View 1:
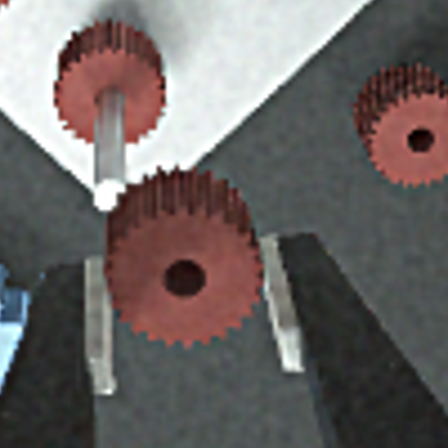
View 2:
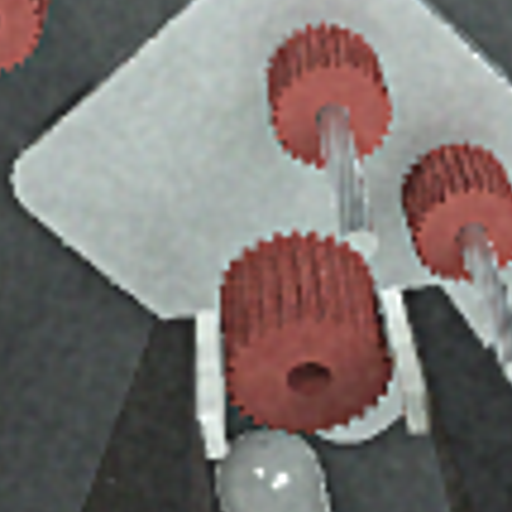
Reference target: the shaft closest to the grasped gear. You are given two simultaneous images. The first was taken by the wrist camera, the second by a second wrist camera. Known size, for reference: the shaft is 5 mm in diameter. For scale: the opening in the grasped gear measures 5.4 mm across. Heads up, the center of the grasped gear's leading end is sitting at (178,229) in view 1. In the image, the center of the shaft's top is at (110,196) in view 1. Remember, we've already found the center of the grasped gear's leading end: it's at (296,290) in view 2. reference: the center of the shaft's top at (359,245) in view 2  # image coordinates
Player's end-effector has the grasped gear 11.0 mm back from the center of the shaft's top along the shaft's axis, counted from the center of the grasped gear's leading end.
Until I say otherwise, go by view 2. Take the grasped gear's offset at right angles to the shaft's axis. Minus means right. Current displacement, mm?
9.1 mm
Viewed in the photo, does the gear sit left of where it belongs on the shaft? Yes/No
Yes
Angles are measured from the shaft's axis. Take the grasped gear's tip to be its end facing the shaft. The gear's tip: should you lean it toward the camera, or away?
away
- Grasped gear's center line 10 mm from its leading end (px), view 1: (182,256)
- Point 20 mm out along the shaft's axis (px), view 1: (110,258)
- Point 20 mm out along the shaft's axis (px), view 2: (377,327)
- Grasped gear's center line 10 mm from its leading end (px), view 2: (303,339)
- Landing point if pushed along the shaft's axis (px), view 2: (291,246)
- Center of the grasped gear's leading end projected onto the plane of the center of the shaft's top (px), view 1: (174,196)
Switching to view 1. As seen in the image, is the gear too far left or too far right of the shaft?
Too far right
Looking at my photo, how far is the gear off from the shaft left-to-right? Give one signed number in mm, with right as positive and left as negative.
+9.3 mm
